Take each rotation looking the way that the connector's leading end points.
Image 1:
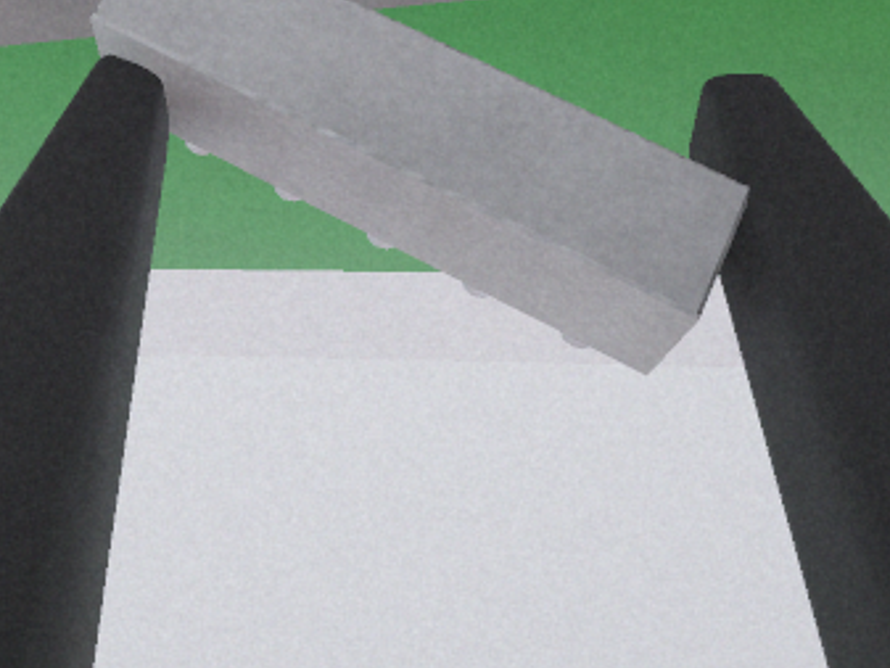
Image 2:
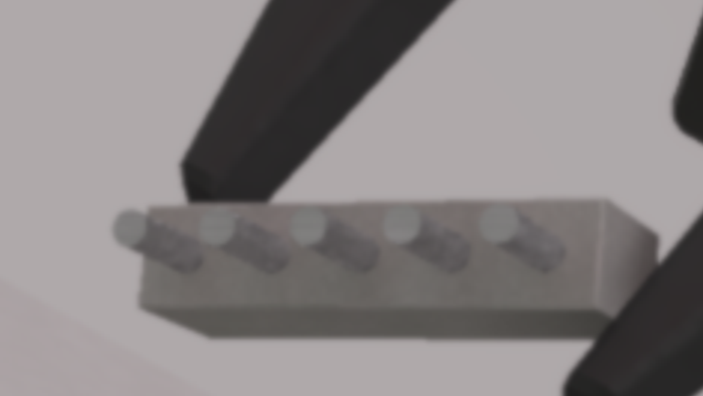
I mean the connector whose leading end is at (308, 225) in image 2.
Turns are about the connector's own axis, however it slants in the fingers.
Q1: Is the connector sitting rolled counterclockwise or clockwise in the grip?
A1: clockwise
